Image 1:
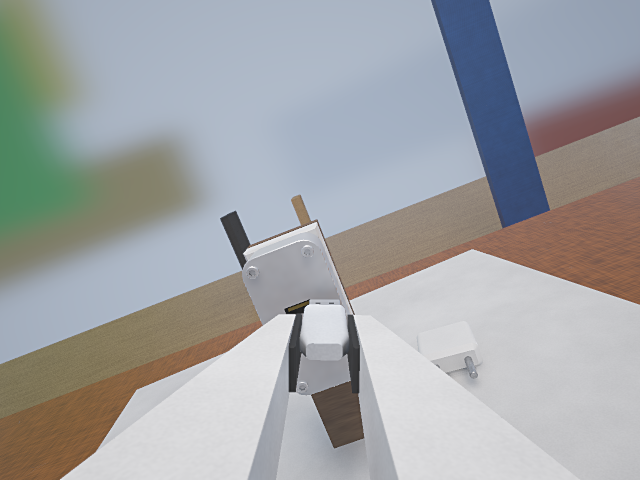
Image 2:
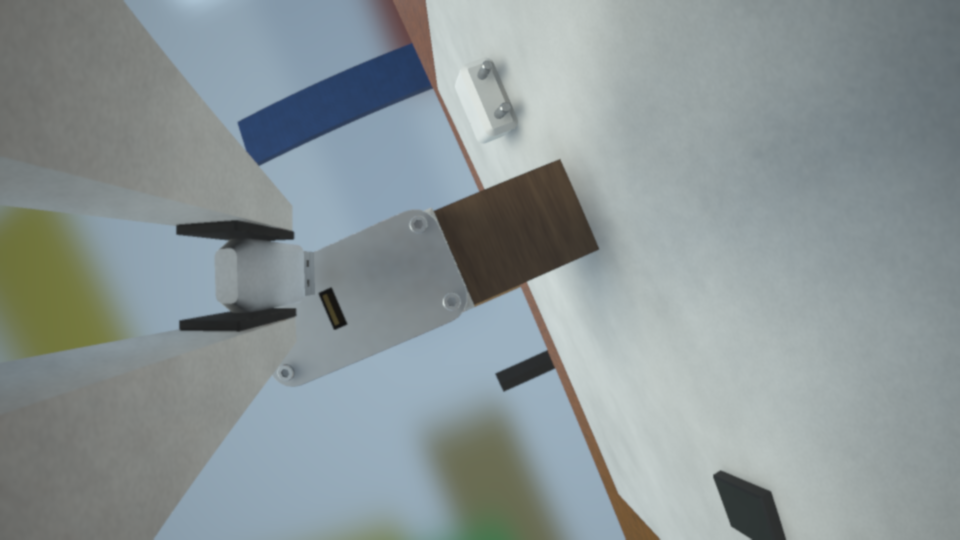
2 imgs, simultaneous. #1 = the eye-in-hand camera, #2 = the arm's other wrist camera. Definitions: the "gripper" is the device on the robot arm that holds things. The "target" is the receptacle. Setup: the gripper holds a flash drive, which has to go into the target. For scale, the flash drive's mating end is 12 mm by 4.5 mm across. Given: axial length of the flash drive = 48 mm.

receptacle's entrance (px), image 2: [332, 308]
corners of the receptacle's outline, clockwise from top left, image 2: [317, 292], [331, 286], [348, 324], [334, 330]
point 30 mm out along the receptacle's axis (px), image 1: [294, 338]
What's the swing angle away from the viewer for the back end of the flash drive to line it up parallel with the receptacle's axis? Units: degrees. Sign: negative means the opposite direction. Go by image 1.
3
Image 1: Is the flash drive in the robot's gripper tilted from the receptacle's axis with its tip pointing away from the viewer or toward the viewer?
away
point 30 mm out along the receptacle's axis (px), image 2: [304, 317]
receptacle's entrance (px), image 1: [299, 308]
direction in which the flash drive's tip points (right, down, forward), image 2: [-0.01, 0.00, 1.00]
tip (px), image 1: [324, 304]
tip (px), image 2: [307, 273]
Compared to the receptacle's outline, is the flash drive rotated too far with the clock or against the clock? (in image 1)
with
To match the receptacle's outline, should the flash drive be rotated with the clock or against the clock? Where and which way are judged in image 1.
against
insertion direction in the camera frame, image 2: [-0.07, 0.01, 1.00]
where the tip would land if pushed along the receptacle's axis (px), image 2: [315, 273]
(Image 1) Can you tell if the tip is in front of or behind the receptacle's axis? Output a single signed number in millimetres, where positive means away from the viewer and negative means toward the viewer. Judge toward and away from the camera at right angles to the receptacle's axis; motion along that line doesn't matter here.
-6
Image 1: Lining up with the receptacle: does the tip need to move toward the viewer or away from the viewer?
away
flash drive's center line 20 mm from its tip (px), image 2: [280, 274]
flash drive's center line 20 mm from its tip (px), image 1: [324, 320]
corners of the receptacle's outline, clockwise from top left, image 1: [283, 308], [310, 298], [314, 308], [288, 318]
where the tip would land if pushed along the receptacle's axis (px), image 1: [324, 297]
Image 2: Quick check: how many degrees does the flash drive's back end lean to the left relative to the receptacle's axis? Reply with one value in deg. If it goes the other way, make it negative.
3
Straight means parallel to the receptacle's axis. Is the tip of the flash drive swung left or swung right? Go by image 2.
It's swung right.
